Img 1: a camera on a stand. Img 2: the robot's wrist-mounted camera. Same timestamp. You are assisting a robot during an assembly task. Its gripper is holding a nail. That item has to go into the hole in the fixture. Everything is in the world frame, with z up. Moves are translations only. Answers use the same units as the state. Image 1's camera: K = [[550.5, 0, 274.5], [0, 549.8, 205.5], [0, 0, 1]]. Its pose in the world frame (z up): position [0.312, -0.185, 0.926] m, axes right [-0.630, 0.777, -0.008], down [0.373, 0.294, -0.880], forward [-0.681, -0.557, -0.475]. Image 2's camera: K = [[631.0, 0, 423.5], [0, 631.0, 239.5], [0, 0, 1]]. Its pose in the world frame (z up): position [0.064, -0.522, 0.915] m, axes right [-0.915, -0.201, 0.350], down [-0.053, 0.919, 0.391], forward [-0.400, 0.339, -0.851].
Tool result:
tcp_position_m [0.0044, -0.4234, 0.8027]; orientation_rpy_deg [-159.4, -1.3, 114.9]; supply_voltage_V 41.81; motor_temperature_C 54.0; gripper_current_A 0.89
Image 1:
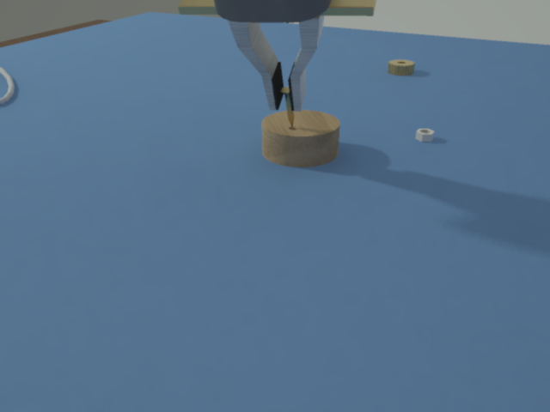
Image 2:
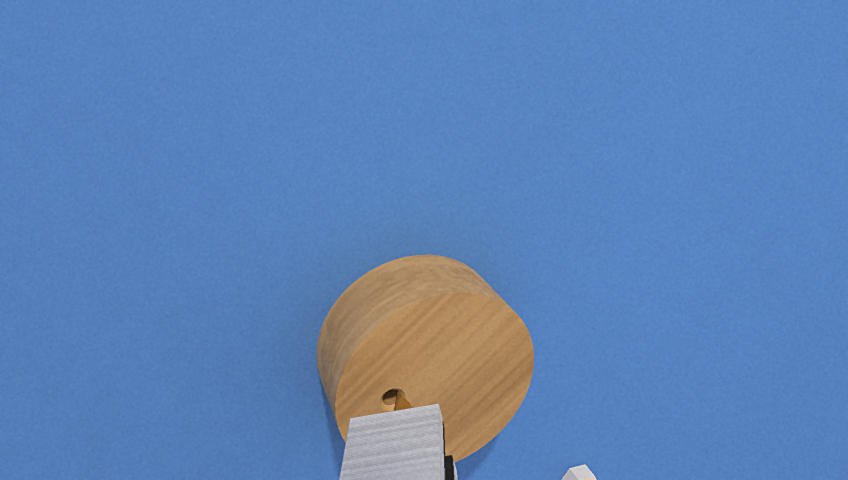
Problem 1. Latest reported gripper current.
0.89 A
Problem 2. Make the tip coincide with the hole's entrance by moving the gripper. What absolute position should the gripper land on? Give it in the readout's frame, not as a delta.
[0.0057, -0.4212, 0.8025]
